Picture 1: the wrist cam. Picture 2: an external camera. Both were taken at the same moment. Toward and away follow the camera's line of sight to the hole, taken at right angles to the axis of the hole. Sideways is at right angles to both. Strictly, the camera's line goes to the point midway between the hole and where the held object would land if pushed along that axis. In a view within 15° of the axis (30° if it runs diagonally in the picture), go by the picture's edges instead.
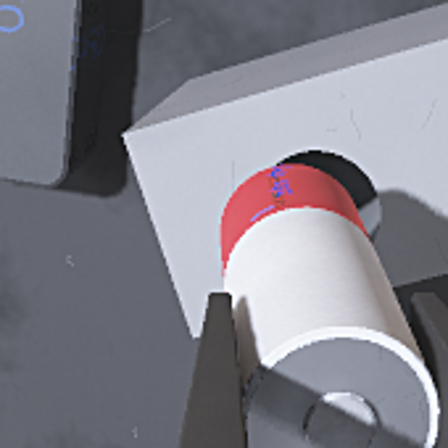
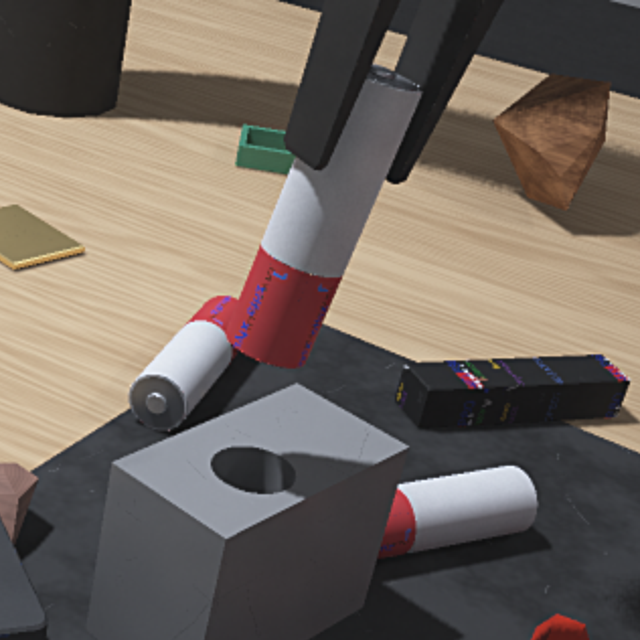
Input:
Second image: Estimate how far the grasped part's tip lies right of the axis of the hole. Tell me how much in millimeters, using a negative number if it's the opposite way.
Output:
-4
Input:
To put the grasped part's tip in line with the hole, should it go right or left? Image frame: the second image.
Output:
right
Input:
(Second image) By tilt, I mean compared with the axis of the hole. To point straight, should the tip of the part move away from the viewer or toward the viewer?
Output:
away
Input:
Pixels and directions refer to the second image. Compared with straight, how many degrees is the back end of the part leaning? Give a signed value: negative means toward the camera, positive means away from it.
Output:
+7.6°
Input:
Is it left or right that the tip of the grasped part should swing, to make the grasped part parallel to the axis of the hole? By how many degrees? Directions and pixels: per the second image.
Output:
9.8° right
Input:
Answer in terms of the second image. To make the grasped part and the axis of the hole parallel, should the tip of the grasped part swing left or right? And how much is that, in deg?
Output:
9.8° right
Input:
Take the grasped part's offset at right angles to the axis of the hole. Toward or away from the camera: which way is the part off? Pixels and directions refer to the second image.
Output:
Away from the camera
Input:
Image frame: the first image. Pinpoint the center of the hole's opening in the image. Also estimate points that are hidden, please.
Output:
[317, 212]
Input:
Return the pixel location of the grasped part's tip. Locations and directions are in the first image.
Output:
[289, 231]
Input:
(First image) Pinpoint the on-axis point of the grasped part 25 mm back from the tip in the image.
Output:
[303, 284]
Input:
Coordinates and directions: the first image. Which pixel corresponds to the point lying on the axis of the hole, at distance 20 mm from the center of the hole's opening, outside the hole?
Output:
[301, 245]
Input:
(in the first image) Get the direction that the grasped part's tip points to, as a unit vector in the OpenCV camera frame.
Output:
[0.00, -0.28, 0.96]
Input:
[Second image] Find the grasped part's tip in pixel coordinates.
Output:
[264, 348]
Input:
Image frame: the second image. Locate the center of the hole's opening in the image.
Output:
[253, 469]
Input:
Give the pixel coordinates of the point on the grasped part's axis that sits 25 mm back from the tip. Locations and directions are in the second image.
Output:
[303, 256]
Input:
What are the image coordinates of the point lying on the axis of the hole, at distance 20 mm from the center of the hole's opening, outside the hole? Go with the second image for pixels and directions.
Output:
[268, 402]
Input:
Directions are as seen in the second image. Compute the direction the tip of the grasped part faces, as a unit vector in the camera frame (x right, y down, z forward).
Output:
[-0.29, 0.84, 0.47]
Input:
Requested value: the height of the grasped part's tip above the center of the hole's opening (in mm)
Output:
32
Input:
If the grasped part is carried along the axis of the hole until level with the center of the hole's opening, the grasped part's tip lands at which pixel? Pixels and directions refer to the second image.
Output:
[241, 457]
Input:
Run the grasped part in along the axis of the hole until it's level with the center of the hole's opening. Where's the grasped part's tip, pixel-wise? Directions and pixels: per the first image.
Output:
[316, 179]
